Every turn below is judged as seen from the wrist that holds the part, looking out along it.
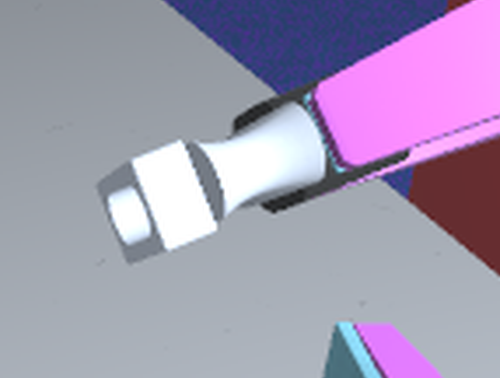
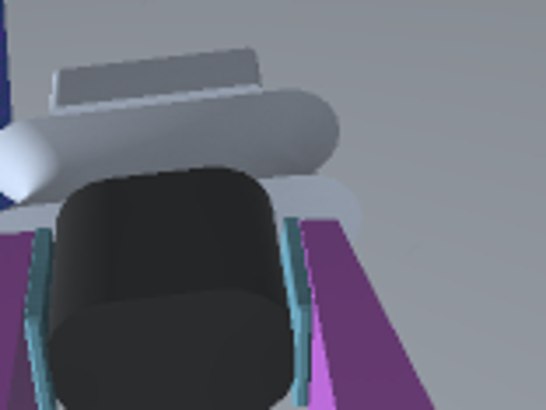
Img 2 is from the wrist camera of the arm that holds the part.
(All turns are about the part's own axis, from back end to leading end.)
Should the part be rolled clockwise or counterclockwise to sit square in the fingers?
Clockwise
